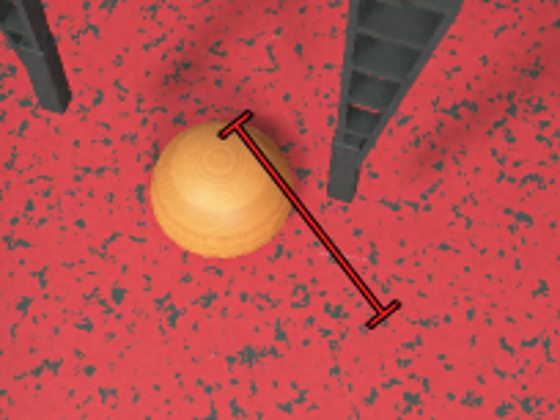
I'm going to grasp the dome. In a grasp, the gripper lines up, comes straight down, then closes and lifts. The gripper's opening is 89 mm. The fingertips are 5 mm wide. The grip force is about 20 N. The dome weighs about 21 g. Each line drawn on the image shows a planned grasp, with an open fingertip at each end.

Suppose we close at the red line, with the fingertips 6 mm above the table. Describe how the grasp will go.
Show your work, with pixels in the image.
Open fingertips: [235, 124] and [383, 314]
Way in: a finger hits the dome at [226, 121].
Answer: A finger hits the dome on the way in.
